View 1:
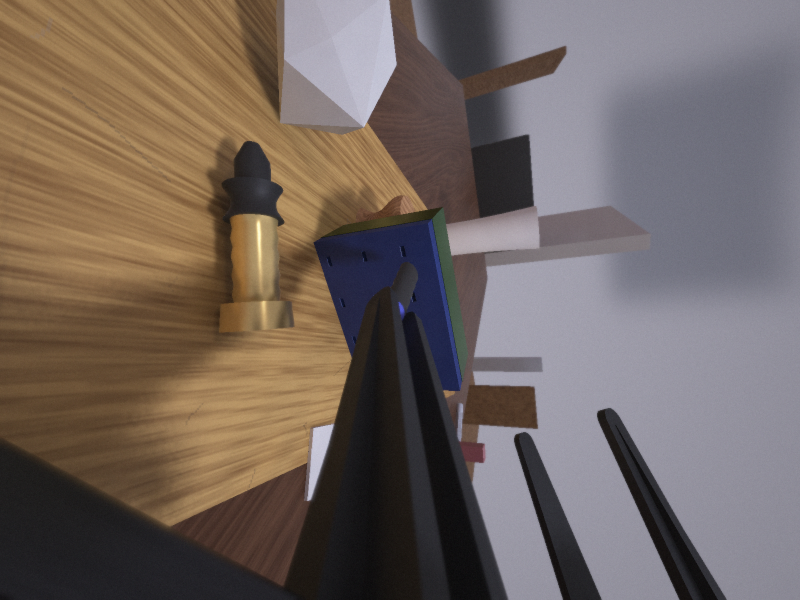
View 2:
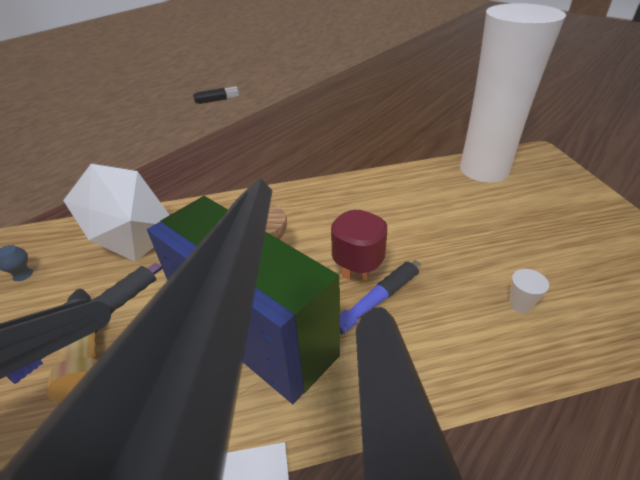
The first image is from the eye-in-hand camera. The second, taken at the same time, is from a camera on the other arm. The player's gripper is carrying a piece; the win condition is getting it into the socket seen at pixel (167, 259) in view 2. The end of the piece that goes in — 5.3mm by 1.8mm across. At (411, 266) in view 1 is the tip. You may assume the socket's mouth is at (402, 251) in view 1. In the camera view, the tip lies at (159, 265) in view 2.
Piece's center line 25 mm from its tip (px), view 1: (400, 293)
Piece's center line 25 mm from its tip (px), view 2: (118, 294)
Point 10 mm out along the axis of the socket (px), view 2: (151, 270)
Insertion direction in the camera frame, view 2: [0.65, -0.52, 0.55]
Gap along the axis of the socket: 7.5 mm
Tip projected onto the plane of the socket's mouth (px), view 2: (171, 257)
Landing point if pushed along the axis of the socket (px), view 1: (415, 261)

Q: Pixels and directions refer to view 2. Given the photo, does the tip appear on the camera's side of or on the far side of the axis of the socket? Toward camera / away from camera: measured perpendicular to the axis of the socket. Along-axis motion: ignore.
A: Camera's side

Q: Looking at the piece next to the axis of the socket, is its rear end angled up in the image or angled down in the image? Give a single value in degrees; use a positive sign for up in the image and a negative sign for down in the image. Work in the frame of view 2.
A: -3

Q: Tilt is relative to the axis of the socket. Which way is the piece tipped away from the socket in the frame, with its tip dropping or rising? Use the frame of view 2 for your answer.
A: rising

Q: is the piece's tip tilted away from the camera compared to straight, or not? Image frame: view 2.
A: yes

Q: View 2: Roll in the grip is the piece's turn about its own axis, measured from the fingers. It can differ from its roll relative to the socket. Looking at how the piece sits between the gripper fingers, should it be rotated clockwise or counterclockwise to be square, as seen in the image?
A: Counterclockwise

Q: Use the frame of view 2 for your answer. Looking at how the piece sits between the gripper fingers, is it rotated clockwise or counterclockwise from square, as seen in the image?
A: Clockwise

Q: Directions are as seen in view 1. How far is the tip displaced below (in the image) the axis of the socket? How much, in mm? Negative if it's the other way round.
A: 4.8

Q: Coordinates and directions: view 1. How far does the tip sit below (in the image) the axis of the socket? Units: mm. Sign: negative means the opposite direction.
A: 4.8
